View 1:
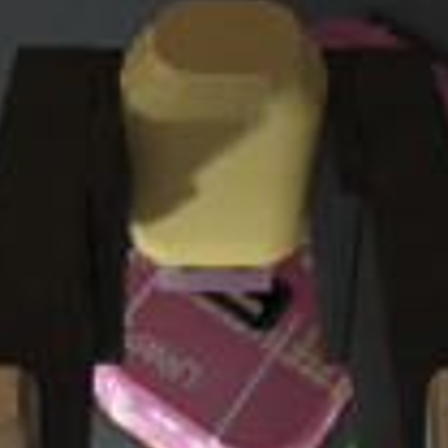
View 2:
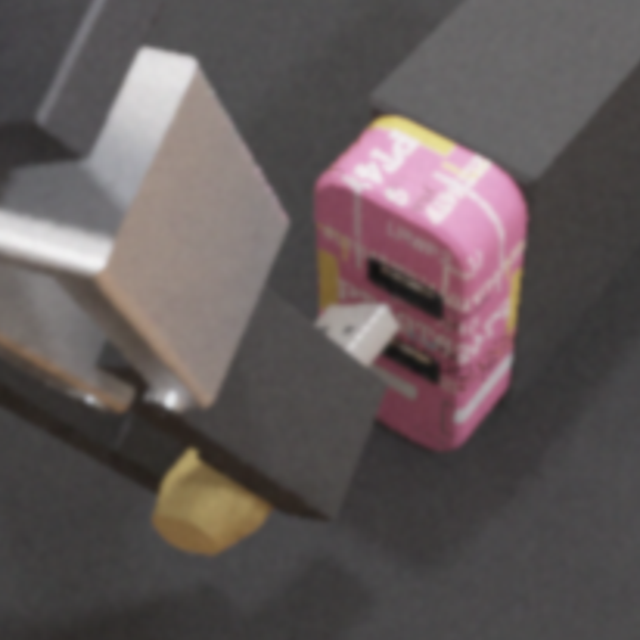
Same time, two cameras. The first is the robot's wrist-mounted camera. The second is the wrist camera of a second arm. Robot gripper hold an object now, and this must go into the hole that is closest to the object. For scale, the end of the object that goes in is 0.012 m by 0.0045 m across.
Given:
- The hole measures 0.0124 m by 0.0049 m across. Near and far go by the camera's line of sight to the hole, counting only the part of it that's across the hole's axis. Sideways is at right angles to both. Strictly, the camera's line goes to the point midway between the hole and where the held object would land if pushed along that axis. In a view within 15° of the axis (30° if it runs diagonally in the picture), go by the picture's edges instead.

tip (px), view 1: [214, 271]
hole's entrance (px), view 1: [230, 279]
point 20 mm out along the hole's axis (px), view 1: [242, 203]
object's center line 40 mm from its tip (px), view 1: [224, 68]
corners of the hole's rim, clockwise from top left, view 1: [197, 234], [287, 292], [263, 326], [173, 266]
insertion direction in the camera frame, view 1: [-0.04, 0.49, 0.87]
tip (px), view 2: [365, 315]
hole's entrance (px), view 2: [405, 288]
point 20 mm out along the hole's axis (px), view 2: [328, 374]
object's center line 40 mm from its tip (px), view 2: [205, 509]
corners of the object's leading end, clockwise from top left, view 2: [330, 304], [385, 303], [400, 327], [345, 326]
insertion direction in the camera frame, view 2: [0.55, -0.67, 0.50]
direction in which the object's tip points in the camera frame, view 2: [0.52, -0.69, 0.51]
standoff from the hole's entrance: 10.6 mm
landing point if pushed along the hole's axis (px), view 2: [405, 270]
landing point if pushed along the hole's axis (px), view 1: [209, 308]
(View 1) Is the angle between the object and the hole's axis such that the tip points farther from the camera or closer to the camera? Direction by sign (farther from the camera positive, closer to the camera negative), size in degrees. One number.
-1
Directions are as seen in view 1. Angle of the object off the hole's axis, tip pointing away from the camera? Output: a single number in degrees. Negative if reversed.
-1
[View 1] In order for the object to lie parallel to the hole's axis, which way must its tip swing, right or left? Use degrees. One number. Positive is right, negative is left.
-2
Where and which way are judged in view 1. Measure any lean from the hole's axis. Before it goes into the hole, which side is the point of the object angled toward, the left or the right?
It's angled toward the right.
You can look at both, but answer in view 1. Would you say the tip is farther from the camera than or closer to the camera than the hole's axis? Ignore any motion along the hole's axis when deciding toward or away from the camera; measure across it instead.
closer
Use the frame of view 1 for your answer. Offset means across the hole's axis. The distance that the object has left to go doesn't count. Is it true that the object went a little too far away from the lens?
No
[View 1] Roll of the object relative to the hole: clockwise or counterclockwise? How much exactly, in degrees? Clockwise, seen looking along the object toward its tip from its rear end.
counterclockwise, 35 deg
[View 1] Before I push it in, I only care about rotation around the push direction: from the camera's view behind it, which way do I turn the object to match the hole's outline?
Clockwise
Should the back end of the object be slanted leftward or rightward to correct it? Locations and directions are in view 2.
It should be slanted leftward.
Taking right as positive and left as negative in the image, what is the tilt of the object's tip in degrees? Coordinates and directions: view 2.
-2°
